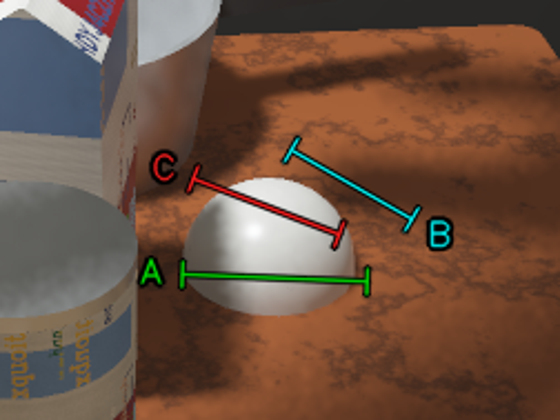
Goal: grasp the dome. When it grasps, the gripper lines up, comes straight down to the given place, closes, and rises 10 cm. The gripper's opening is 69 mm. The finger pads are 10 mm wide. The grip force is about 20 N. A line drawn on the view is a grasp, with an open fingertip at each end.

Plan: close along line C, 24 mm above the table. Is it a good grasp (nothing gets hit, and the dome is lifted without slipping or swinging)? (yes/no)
no
